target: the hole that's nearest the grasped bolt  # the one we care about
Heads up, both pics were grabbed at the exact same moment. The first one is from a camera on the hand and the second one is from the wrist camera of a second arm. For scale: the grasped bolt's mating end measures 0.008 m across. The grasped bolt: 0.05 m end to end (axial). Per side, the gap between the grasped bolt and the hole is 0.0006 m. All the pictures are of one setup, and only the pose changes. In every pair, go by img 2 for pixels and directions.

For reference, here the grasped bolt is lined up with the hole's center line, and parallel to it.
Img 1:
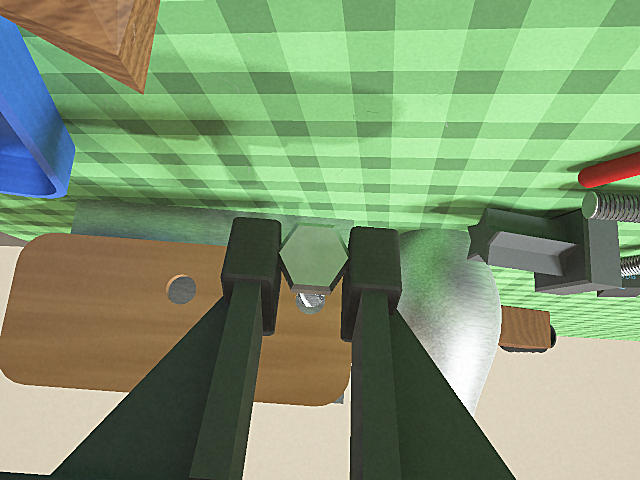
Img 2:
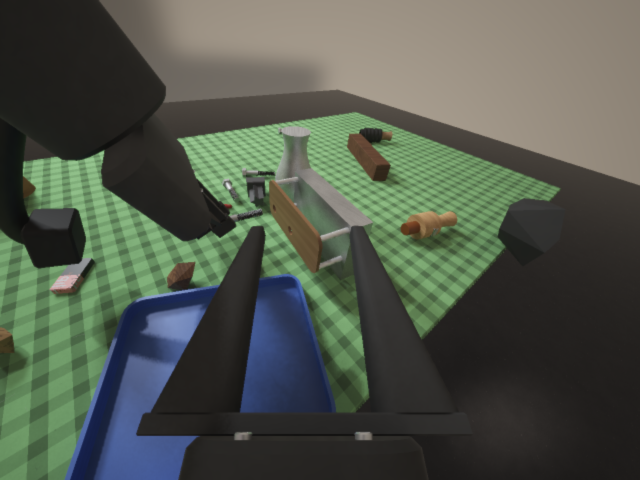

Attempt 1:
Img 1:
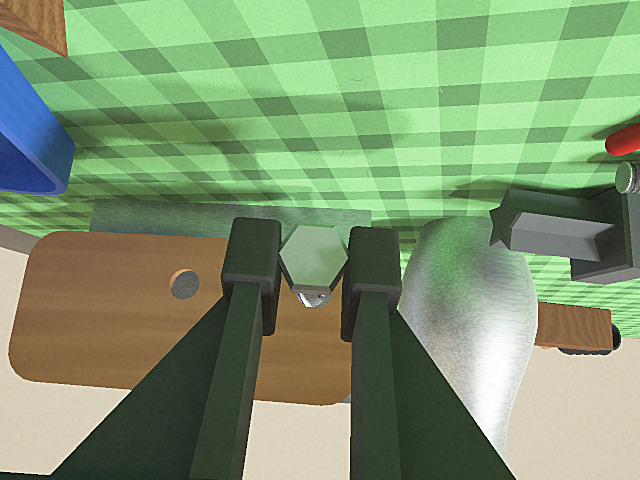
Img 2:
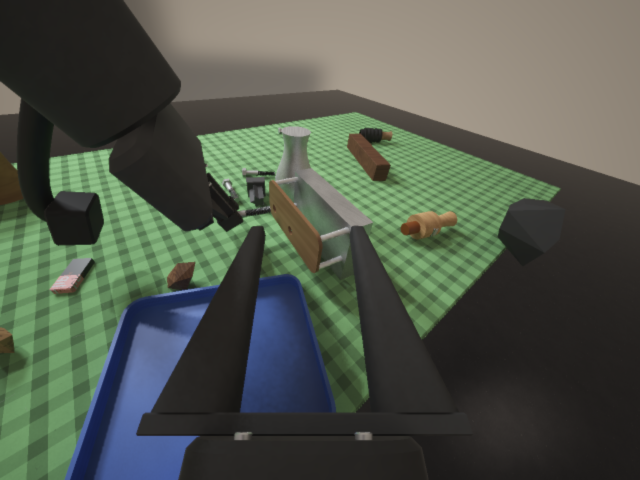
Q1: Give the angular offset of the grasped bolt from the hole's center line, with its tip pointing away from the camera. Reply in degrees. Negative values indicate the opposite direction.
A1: -5

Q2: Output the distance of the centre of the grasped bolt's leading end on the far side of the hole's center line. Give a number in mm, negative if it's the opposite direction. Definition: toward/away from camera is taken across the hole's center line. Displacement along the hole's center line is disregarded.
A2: -1.5

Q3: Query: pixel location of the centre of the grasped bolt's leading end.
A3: (270, 209)

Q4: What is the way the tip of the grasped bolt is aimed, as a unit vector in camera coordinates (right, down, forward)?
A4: [0.92, -0.20, 0.34]

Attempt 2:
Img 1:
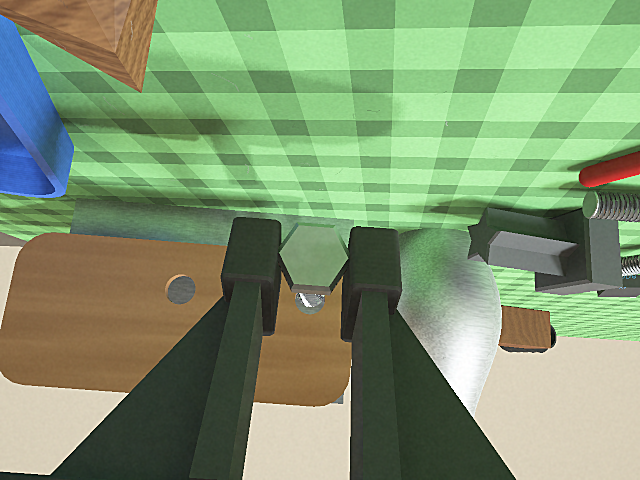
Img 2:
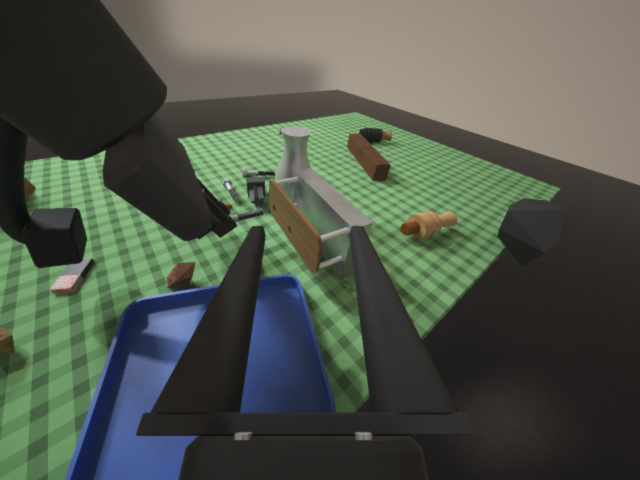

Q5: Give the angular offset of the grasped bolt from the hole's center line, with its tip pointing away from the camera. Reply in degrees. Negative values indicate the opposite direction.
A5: 0

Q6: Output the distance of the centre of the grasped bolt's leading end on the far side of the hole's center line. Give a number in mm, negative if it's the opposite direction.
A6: 0.1

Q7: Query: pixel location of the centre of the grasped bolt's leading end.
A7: (262, 211)

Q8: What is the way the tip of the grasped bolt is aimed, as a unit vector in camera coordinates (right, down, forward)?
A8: [0.87, -0.27, 0.41]

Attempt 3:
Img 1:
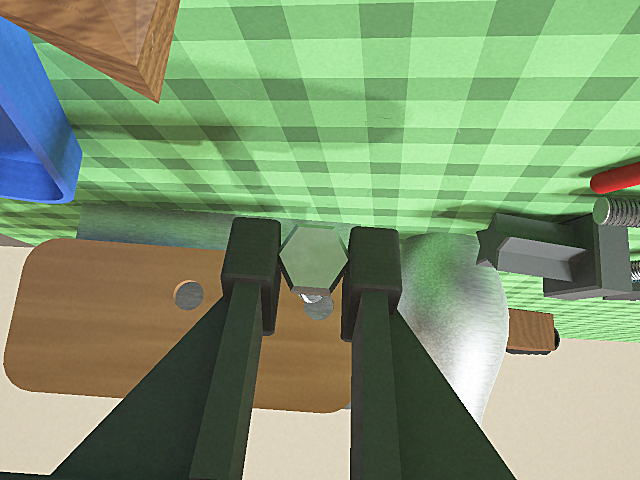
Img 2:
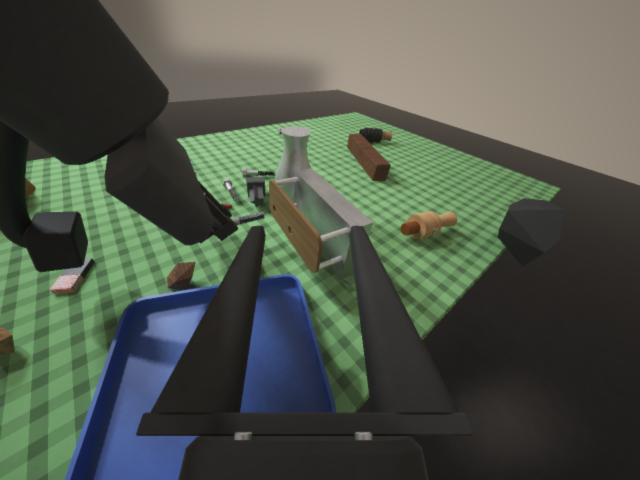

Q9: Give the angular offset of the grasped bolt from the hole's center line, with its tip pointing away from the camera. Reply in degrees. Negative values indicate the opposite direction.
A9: 1

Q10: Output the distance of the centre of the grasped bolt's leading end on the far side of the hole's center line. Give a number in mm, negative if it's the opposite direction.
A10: -0.4

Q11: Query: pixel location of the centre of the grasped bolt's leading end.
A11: (263, 215)

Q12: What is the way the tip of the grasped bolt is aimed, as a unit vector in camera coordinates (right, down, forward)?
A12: [0.87, -0.25, 0.43]
